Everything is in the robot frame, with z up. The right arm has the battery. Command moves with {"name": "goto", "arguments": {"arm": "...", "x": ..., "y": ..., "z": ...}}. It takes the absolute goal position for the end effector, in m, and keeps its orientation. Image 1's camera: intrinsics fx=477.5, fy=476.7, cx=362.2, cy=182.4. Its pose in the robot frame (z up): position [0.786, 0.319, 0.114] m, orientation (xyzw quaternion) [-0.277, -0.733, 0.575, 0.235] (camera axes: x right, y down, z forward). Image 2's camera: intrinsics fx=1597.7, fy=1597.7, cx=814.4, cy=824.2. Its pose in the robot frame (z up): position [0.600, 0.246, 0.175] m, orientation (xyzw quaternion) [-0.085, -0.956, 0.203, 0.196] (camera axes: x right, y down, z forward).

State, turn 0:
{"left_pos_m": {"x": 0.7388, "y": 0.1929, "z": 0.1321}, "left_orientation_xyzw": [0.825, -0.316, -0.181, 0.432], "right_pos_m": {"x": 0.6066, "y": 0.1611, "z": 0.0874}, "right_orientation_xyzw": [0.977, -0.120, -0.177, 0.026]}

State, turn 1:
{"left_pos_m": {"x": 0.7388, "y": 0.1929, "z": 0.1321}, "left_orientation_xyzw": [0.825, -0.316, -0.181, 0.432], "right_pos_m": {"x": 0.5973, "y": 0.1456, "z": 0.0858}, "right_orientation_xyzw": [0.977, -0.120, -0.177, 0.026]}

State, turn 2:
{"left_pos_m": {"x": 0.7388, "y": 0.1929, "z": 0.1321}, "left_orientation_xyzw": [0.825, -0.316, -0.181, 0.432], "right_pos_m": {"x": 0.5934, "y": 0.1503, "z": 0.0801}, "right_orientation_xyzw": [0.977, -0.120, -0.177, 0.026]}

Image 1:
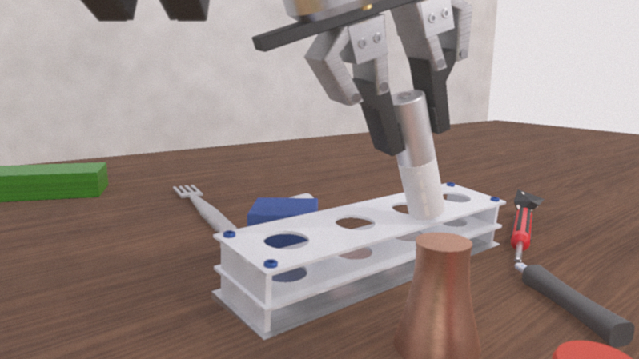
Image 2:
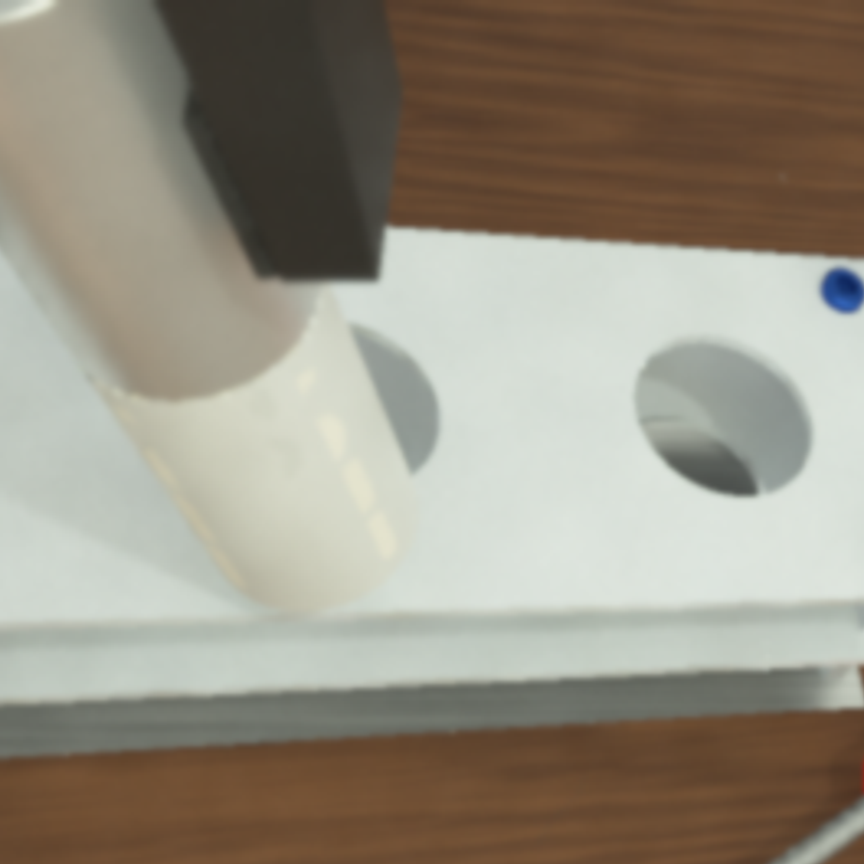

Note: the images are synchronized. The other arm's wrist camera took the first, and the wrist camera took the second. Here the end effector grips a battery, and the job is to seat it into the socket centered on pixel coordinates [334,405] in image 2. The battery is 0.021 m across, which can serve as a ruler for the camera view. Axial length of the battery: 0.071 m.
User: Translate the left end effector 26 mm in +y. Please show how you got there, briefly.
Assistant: Now at {"x": 0.7388, "y": 0.1929, "z": 0.1321}
Move by {"x": 0.0000, "y": 0.0260, "z": 0.0000}
x: 0.7388 + 0.0000 = 0.7388
y: 0.1929 + 0.0260 = 0.2189
z: 0.1321 + 0.0000 = 0.1321
Final answer: {"name": "goto", "arguments": {"arm": "left", "x": 0.7388, "y": 0.2189, "z": 0.1321}}
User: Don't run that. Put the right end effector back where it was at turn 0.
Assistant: {"name": "goto", "arguments": {"arm": "right", "x": 0.6066, "y": 0.1611, "z": 0.0874}}
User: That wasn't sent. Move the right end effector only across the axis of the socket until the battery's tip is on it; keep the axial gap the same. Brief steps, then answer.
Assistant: Now at {"x": 0.5934, "y": 0.1503, "z": 0.0801}
Move by {"x": -0.0044, "y": -0.0168, "z": 0.0014}
x: 0.5934 - 0.0044 = 0.5890
y: 0.1503 - 0.0168 = 0.1335
z: 0.0801 + 0.0014 = 0.0815
Final answer: {"name": "goto", "arguments": {"arm": "right", "x": 0.5890, "y": 0.1335, "z": 0.0815}}
